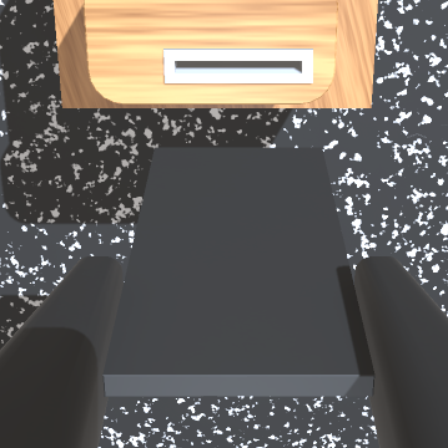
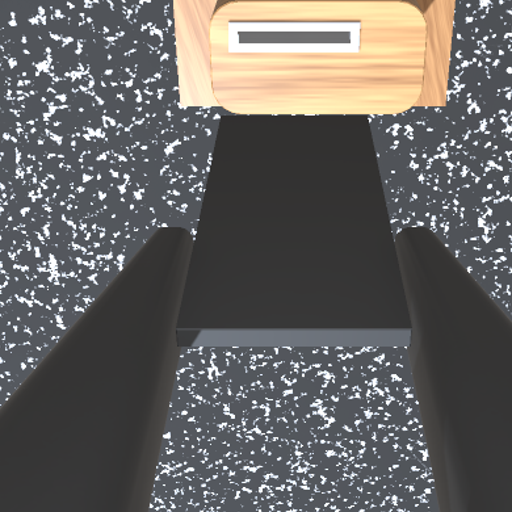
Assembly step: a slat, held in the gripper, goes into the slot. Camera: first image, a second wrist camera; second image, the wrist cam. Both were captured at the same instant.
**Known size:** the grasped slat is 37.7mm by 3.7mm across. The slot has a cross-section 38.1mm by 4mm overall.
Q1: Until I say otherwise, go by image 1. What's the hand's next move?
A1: It's lined up and straight, so push it straight in.
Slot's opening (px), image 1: (238, 66)
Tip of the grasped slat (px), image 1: (238, 154)
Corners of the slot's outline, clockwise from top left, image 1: (174, 60), (302, 60), (302, 73), (174, 73)
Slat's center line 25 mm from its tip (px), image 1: (238, 197)
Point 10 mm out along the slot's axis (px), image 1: (238, 76)
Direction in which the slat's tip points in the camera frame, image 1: [0.00, -0.44, 0.90]
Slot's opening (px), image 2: (294, 37)
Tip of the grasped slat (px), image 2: (294, 121)
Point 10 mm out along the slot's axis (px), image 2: (294, 46)
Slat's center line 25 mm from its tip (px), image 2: (294, 161)
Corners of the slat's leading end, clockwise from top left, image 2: (221, 114), (367, 115), (367, 128), (221, 128)
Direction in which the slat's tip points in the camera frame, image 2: [0.00, -0.48, 0.88]
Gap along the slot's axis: 75.9 mm
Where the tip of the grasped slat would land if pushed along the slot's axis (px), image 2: (294, 37)
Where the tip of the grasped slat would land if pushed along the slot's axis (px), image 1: (238, 66)
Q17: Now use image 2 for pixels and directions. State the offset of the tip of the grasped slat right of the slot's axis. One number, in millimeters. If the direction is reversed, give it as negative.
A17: 0.0
